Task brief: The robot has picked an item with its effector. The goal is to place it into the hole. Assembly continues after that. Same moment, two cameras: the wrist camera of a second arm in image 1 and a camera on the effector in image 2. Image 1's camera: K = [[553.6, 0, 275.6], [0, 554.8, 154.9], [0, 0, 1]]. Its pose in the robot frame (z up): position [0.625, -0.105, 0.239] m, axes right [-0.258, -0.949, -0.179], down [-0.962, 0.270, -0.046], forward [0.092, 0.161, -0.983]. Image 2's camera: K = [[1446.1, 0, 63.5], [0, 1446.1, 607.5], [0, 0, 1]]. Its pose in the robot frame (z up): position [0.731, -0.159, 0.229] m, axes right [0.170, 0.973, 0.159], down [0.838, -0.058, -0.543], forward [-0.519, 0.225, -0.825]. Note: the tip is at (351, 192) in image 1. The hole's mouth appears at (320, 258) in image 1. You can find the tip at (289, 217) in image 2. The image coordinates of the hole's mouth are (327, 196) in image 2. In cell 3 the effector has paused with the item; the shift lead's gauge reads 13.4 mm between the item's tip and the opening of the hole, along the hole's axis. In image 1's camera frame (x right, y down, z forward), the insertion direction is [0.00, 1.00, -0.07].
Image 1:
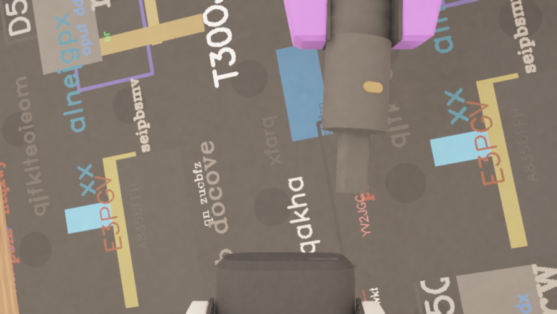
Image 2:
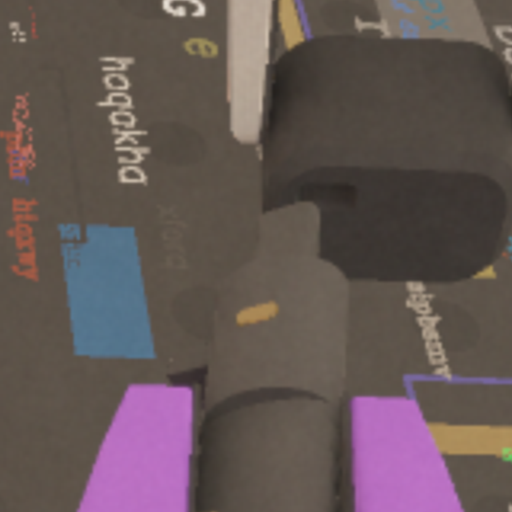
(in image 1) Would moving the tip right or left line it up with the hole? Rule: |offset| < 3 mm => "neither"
left

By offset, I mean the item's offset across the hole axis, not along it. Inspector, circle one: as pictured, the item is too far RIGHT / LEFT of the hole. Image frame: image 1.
Right

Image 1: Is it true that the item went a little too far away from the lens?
No

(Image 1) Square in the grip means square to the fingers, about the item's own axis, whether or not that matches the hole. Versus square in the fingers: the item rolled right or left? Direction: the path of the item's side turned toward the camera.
right

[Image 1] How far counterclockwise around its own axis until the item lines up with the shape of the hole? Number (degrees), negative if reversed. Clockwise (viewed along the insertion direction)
-26

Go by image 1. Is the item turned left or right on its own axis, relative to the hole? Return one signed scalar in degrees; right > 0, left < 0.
26

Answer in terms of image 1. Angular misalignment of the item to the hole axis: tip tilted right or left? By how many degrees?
left, 3°

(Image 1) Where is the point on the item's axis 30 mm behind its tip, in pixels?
(359, 37)

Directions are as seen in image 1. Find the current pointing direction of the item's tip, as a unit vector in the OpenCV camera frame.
[-0.06, 1.00, -0.04]

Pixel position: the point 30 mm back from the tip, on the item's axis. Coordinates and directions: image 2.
(269, 435)

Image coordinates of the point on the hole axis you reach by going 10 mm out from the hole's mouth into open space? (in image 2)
(328, 259)

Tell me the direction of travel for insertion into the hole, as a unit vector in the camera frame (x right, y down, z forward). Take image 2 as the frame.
[0.09, -0.84, 0.54]

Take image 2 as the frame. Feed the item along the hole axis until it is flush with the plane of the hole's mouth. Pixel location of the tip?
(289, 131)

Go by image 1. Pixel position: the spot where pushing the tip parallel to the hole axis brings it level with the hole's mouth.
(352, 263)
